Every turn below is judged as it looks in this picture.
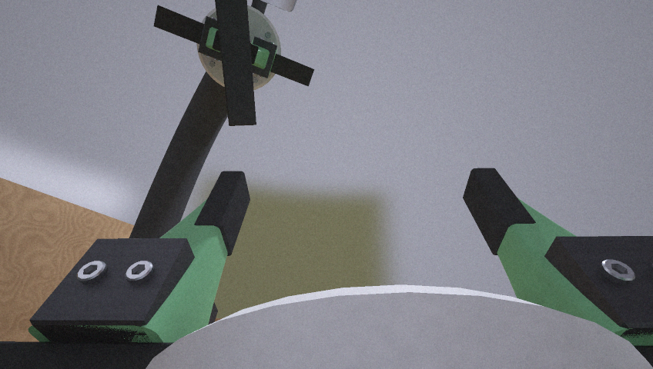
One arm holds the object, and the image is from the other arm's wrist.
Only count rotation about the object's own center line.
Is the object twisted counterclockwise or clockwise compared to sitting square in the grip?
Counterclockwise
